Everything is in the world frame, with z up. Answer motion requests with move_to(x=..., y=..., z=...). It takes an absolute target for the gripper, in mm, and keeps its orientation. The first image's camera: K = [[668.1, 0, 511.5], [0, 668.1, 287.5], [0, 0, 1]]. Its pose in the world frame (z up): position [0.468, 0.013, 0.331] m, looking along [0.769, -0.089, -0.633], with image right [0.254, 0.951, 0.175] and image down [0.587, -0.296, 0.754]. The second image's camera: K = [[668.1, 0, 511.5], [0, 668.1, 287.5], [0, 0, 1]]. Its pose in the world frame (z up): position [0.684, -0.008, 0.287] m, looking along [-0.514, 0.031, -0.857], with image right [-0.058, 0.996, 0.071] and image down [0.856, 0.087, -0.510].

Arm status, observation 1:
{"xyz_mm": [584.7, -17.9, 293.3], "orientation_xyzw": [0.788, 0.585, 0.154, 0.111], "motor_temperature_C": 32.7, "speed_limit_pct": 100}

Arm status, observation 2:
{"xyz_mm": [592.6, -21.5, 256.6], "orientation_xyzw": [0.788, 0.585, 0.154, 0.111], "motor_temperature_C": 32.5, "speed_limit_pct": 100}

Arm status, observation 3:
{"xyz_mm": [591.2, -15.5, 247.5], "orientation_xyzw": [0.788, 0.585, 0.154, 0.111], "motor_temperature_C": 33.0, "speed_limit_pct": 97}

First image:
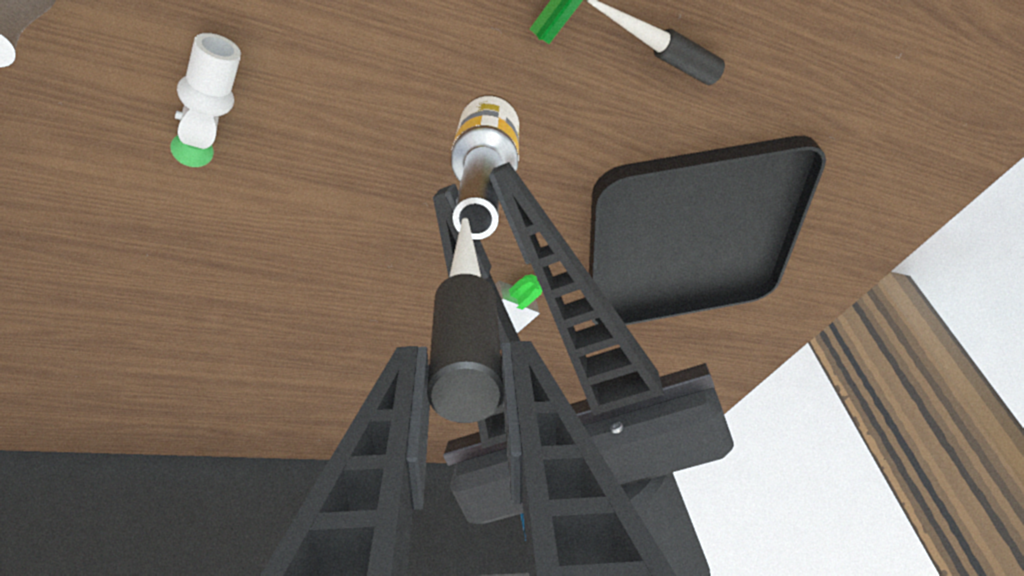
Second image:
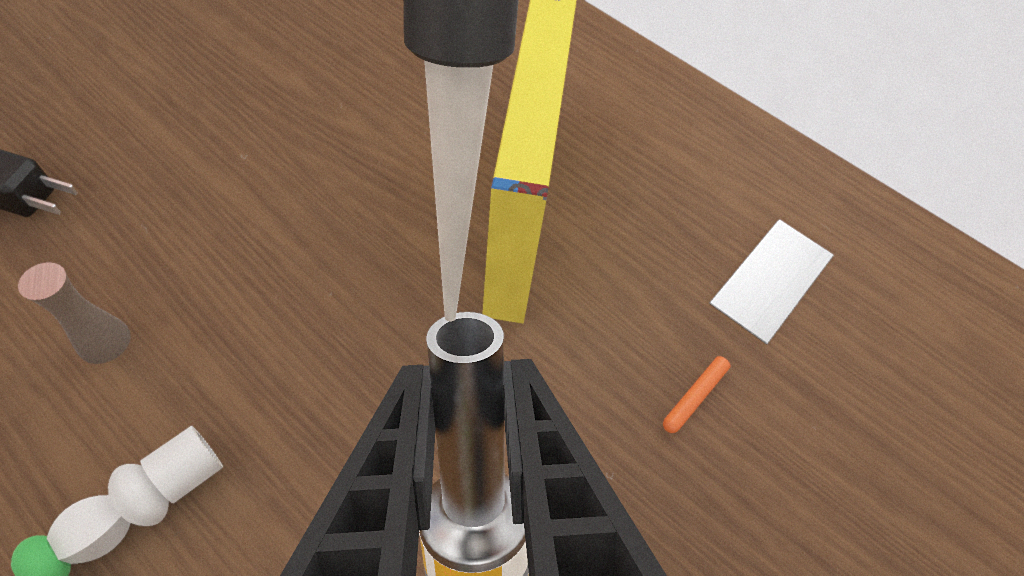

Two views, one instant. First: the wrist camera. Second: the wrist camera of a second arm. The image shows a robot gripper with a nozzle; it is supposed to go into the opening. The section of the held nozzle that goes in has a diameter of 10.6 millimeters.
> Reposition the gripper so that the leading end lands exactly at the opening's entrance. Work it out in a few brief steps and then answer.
Now at [591.2, -15.5, 247.5]
Move by [2.6, 3.2, -2.3]
x: 591.2 + 2.6 = 593.8
y: -15.5 + 3.2 = -12.3
z: 247.5 - 2.3 = 245.2
Answer: move_to(x=593.8, y=-12.3, z=245.2)
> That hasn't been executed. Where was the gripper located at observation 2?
[592.6, -21.5, 256.6]
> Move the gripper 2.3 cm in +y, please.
move_to(x=591.2, y=7.5, z=247.5)
